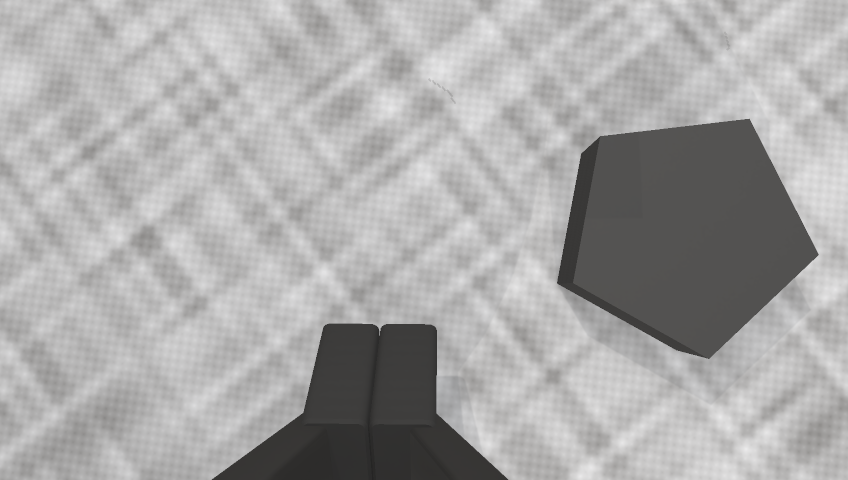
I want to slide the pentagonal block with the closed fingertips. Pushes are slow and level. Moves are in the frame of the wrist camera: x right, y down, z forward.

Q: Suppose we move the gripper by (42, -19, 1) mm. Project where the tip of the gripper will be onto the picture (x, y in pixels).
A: (602, 265)

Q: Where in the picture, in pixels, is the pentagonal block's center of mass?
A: (674, 232)

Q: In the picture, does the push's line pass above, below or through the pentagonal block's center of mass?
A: Through it

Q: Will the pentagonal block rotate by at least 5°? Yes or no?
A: No
